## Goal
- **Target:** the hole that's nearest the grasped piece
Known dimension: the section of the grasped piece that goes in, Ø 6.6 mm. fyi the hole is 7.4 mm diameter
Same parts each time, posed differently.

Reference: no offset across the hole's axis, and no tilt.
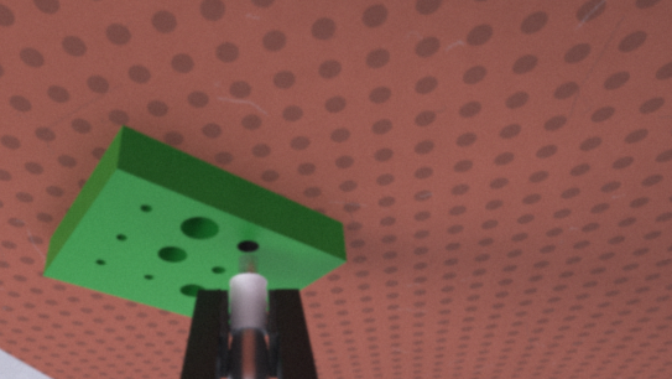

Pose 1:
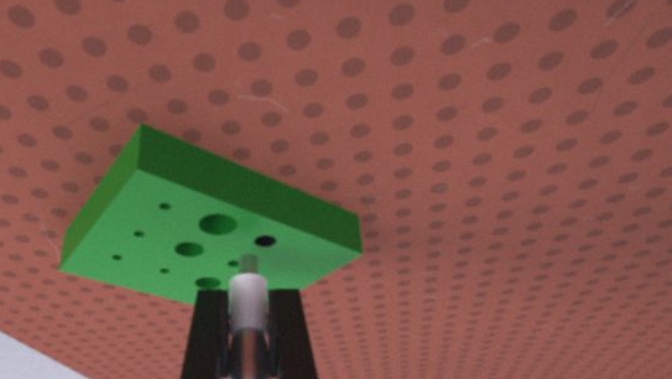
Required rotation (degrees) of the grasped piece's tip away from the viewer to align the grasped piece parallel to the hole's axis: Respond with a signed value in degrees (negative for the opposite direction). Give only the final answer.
-2.9

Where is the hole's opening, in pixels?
[265, 241]

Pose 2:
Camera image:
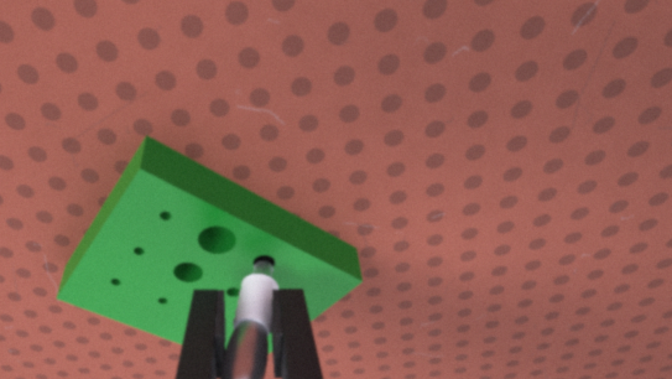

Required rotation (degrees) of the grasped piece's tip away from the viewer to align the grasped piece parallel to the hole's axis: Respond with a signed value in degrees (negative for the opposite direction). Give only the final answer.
-3.4

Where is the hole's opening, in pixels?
[264, 262]

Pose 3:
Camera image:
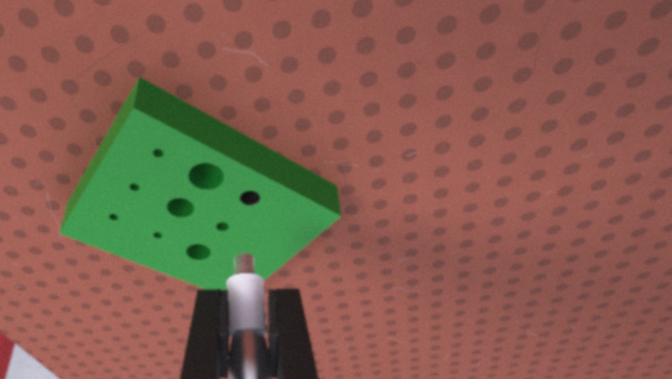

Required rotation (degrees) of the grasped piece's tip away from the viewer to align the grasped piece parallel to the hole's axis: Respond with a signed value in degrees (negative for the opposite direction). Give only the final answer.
8.9

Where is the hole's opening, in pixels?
[249, 198]

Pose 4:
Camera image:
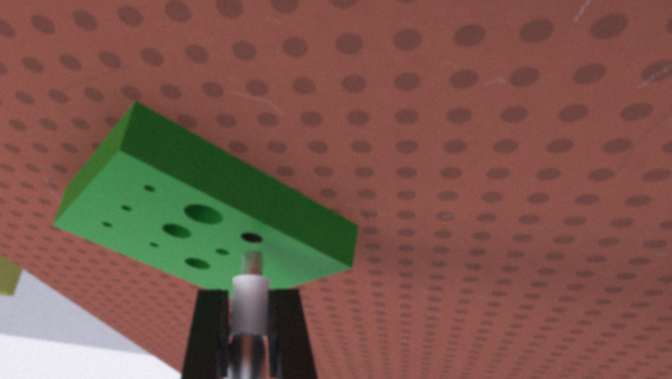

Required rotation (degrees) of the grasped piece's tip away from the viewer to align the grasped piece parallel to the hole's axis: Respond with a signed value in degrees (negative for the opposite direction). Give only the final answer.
4.3

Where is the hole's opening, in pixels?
[251, 238]

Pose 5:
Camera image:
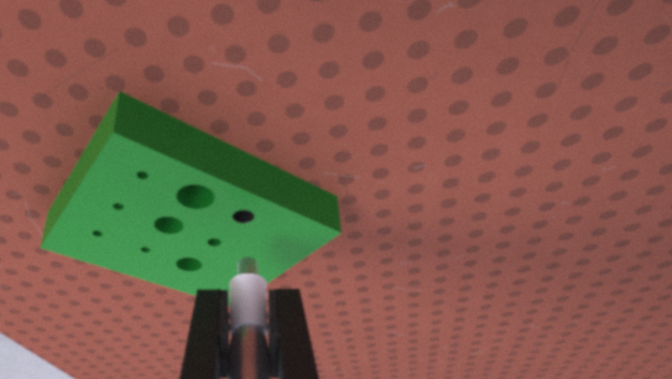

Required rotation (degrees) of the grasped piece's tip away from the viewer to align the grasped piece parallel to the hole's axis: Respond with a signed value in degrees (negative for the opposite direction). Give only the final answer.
-6.9

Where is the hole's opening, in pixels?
[243, 216]

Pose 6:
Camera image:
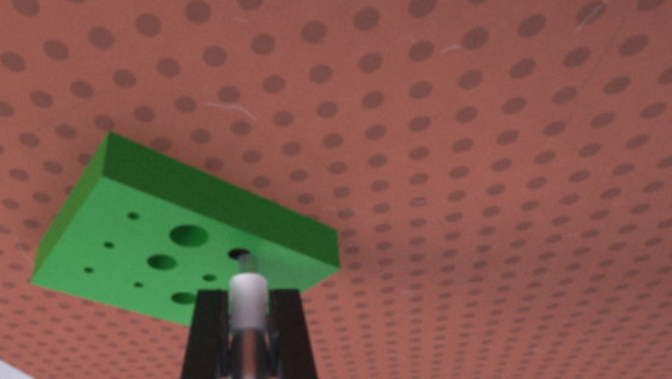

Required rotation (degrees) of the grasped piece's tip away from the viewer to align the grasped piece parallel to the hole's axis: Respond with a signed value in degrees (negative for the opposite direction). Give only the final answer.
0.0

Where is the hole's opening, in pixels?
[239, 254]

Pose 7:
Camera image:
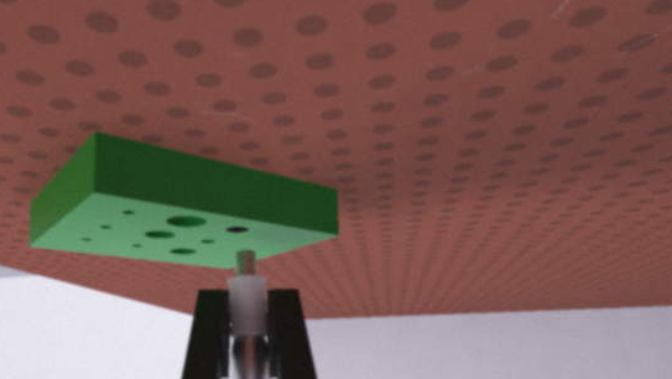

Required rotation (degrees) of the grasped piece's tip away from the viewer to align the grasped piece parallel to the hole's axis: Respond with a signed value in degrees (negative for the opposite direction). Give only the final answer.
-4.2

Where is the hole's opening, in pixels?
[237, 229]
